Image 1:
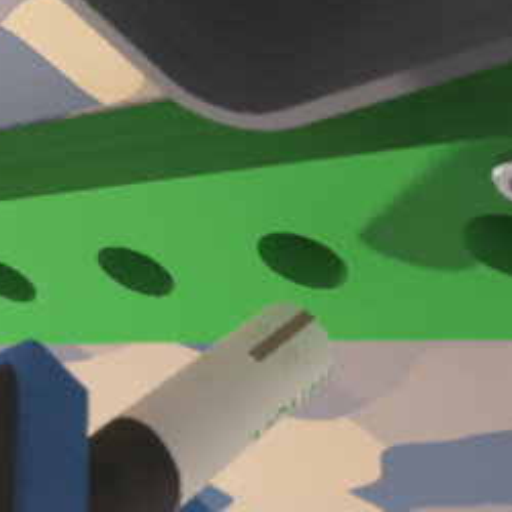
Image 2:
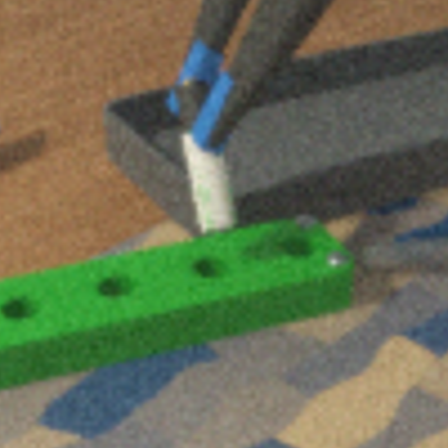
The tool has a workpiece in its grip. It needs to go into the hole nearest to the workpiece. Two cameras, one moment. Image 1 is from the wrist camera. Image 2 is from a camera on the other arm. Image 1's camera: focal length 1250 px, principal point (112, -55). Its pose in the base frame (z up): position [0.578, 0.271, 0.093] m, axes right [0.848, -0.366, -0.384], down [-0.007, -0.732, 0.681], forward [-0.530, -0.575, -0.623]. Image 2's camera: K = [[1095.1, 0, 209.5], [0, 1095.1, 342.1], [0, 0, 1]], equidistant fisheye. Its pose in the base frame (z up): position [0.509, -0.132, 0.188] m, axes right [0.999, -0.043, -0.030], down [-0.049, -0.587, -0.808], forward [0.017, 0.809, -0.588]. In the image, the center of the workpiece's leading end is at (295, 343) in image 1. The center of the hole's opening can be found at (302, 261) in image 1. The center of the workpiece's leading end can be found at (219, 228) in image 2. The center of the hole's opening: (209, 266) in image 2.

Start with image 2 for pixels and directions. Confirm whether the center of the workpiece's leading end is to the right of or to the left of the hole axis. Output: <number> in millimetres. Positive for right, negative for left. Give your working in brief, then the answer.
Tip at (219, 228), hole at (209, 266)
Gap along the axis ≈ 12.0 mm
Pushed straight in, it lands at (220, 263)
Its miss has a component of 11.1 px right
Scale that way ≈ 3.35 px/mm
Offset = 11.1 / 3.35 = 3.3 mm
Final answer: 3.3
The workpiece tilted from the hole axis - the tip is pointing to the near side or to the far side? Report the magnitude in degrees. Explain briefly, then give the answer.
If it were straight, the workpiece would be seen about 60° from end-on
It's seen about 92° from end-on
Its back end leans 92 - 60 = 32° to the far side, so its tip points to the near side
Final answer: 32 degrees to the near side
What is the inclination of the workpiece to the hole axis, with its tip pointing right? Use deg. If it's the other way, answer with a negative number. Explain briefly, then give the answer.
Tip at (219, 228)
30 mm back along its center line: (199, 129)
If it were straight, that would be at (217, 136)
The difference has a component of 17.0 px left
At about 3.48 px/mm, that's 17.0 / 3.48 = 4.9 mm
Its back end leans asin(4.9 / 30) = 9° that way, so its tip points right
Final answer: 9
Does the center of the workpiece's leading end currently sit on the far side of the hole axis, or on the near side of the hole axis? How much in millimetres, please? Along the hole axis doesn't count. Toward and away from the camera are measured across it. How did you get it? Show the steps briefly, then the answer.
Image 2: tip at (219, 228), hole at (209, 266)
Image 1: tip at (295, 343), hole at (302, 261)
Let g be the gap along the axis, d the offset away from image 2's camera, and s the offset to the right in image 2
s ≈ 3.3 mm
In image 2 it looks 11.1 mm out along the axis: 0.85 g + 0.53 d = 11.1
In image 1 it looks 9.1 mm out along the axis: 0.87 g - 0.44 d - 0.2 s = 9.1
Solving: g = 12.0 mm, d = 1.6 mm
Final answer: 1.6 mm to the far side
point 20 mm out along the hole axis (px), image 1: (251, 408)
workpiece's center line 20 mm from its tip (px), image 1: (193, 424)
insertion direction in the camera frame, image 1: [0.38, -0.68, 0.62]
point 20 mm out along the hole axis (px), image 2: (207, 208)
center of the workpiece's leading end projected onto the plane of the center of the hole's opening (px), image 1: (324, 257)
